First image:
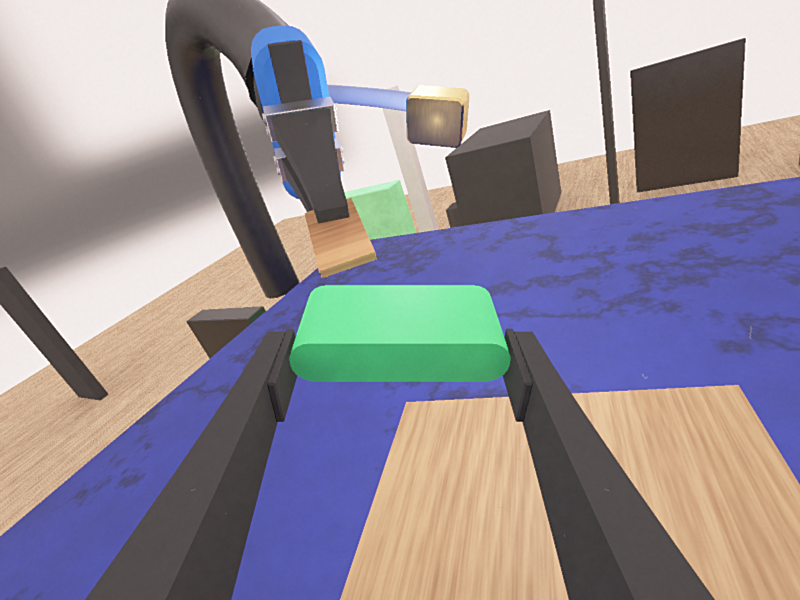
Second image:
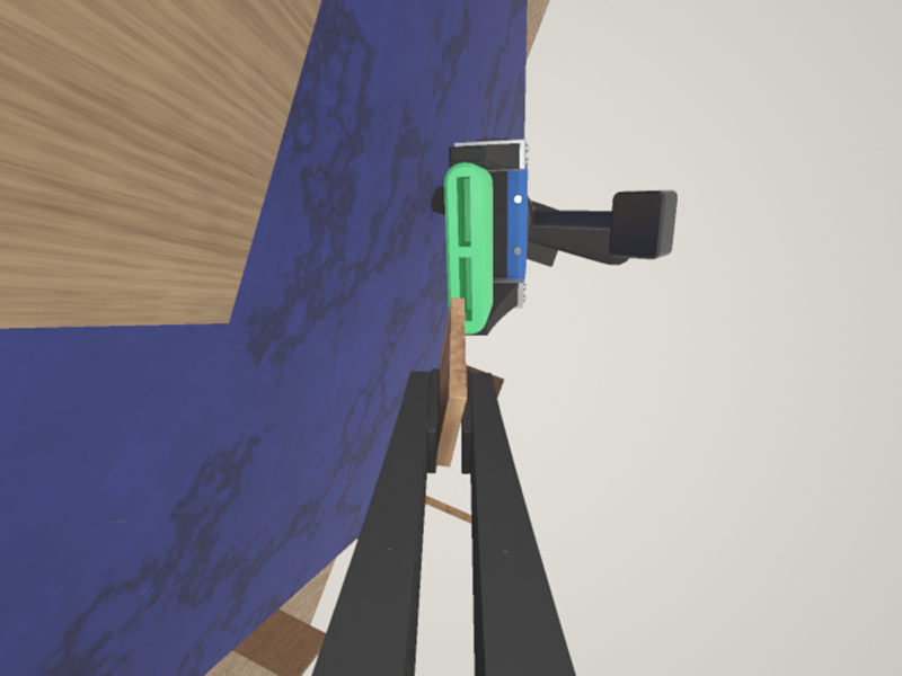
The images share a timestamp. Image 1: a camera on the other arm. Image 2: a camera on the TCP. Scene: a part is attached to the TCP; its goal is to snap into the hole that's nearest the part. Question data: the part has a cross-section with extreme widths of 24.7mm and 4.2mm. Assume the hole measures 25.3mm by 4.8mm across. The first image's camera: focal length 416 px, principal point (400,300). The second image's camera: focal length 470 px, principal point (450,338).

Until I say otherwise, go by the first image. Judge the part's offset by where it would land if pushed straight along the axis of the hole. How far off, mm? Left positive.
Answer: 7.2 mm
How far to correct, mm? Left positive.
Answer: -7.2 mm
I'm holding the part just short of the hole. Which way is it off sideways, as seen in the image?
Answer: Left.
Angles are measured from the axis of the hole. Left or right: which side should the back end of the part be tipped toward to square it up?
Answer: Right
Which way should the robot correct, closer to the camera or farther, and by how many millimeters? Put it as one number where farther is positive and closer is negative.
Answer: -2.2 mm
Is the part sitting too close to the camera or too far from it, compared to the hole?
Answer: Too far
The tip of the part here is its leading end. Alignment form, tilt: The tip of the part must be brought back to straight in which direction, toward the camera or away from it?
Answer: The tip must be brought back 5° toward the camera.
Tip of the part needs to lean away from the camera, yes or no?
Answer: No
